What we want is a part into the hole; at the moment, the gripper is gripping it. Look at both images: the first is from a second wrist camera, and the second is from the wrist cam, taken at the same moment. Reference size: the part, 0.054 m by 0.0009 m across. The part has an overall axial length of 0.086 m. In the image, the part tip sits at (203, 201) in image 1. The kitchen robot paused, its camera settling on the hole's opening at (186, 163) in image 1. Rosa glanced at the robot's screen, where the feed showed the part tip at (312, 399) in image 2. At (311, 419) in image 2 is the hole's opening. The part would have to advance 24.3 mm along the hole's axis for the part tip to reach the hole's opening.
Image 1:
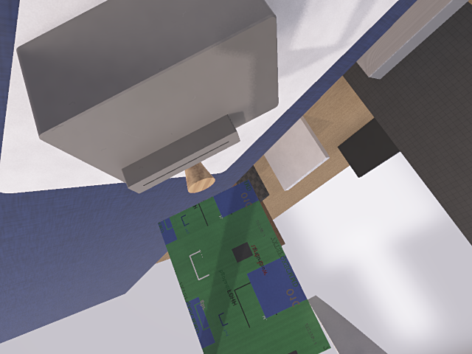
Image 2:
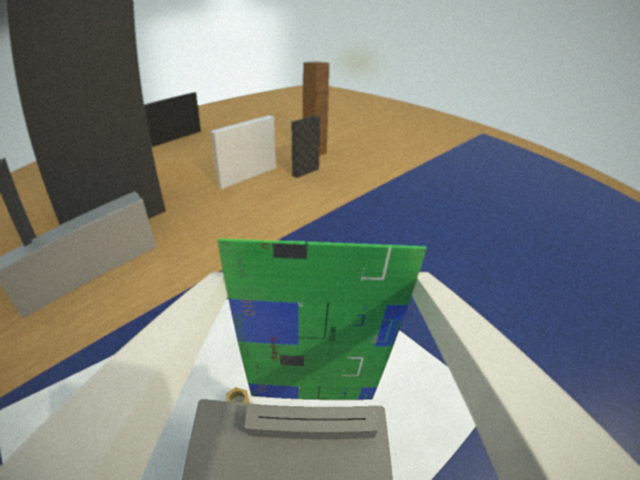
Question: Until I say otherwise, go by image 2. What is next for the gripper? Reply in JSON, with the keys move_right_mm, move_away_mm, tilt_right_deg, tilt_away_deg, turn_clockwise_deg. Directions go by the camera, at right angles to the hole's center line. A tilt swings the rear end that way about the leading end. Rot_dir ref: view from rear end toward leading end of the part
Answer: {"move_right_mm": 0.0, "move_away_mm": 0.0, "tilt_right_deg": -2, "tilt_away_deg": 0, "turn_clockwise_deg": 0}
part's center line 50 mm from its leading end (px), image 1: (241, 293)
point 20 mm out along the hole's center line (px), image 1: (200, 194)
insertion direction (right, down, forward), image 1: [-0.43, -0.84, 0.32]
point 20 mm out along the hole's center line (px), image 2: (311, 403)
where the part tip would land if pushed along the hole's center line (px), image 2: (311, 419)
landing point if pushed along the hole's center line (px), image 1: (186, 163)
